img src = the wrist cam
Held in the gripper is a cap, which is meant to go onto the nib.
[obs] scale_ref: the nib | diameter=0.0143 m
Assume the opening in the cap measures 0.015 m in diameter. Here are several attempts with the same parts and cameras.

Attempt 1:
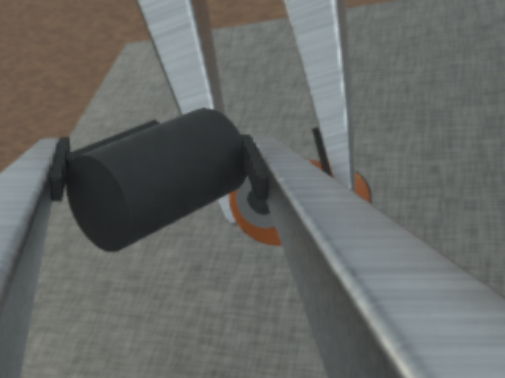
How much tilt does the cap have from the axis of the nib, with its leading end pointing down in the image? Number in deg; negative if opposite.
-20
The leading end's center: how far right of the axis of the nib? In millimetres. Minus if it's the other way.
-1
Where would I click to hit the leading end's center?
[214, 150]

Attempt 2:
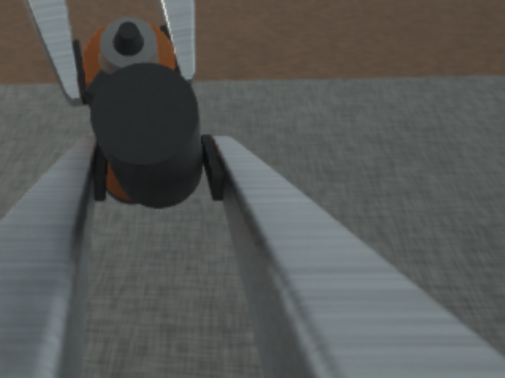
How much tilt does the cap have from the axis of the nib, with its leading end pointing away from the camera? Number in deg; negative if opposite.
0
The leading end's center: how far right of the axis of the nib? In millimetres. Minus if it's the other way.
7
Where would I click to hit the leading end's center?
[158, 165]

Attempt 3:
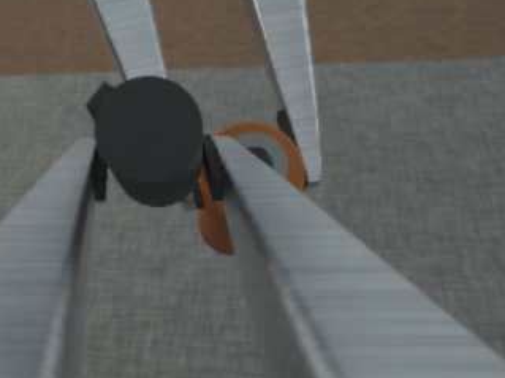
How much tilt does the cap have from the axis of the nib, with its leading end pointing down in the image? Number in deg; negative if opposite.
0
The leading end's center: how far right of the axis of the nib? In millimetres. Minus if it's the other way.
-19
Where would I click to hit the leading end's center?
[157, 163]

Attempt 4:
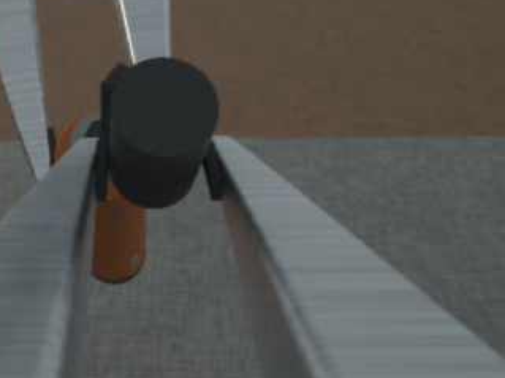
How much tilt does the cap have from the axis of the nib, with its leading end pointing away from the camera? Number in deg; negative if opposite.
1
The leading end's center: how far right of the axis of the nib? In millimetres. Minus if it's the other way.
11
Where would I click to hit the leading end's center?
[152, 166]

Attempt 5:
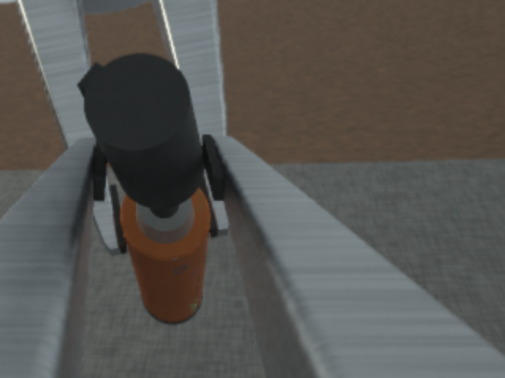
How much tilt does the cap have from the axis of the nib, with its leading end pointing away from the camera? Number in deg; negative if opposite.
-1
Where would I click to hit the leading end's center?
[160, 166]

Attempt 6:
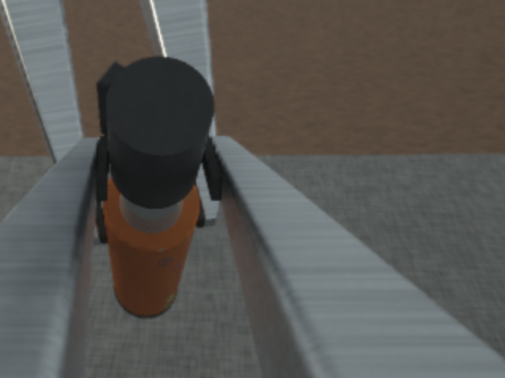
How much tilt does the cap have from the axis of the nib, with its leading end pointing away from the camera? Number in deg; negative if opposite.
0
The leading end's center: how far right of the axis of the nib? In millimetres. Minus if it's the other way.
0
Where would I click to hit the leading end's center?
[153, 166]

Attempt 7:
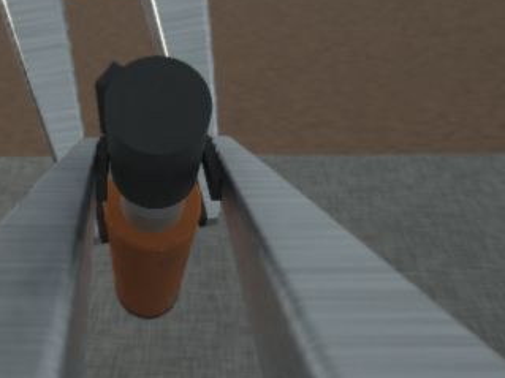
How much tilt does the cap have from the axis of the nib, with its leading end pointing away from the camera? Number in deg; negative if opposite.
0
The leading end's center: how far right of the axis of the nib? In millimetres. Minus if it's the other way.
0
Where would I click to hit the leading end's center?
[154, 166]

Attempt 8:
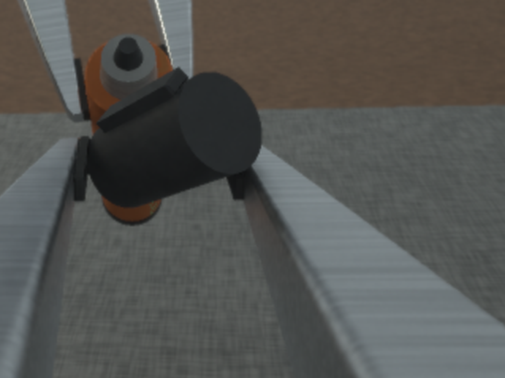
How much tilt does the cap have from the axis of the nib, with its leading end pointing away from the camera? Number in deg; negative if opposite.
5
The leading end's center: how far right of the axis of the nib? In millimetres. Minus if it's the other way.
-2
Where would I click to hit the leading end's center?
[124, 164]
